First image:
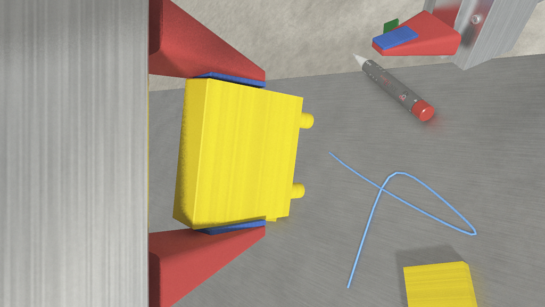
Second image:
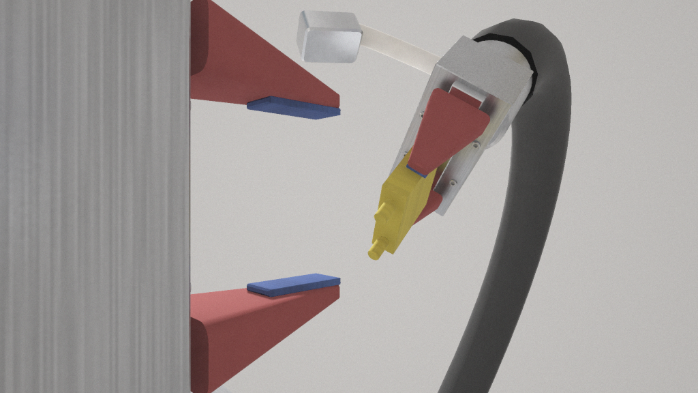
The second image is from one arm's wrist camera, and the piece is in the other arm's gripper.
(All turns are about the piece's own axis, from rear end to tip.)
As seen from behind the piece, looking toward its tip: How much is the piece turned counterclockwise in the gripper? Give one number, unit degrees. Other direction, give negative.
-8
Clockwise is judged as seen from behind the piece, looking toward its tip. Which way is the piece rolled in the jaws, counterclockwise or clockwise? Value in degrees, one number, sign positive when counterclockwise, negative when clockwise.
-8
